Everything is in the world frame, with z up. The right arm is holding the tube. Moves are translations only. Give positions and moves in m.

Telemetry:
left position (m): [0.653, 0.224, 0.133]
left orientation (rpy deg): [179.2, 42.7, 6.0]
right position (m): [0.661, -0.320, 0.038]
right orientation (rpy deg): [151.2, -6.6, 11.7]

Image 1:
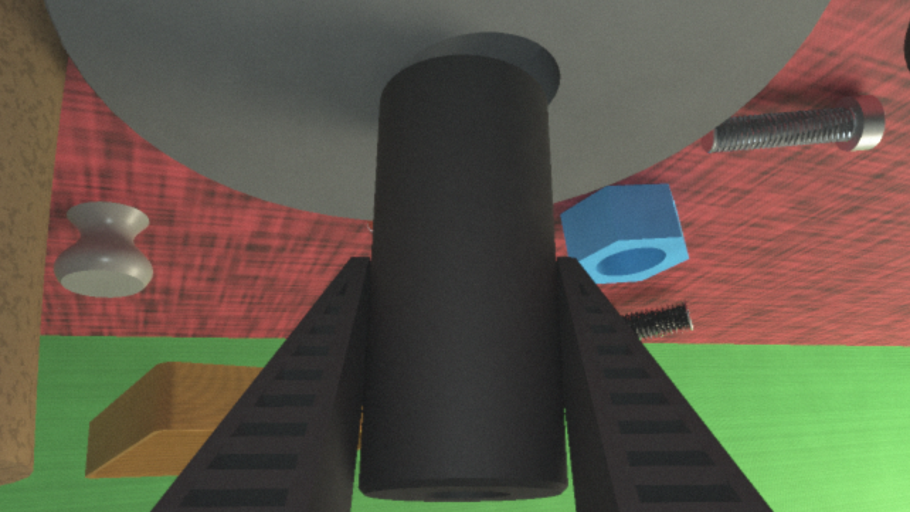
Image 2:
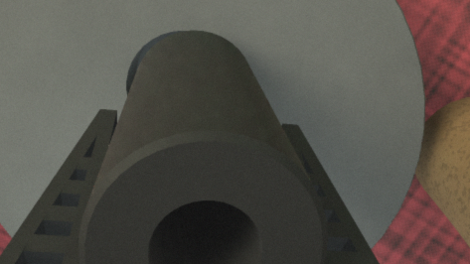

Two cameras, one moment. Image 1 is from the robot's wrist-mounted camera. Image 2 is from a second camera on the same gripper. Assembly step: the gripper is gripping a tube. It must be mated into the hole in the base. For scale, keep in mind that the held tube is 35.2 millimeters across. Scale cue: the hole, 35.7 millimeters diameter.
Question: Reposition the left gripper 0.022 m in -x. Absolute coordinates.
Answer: [0.631, 0.224, 0.133]

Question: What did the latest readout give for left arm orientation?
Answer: [179.2, 42.7, 6.0]
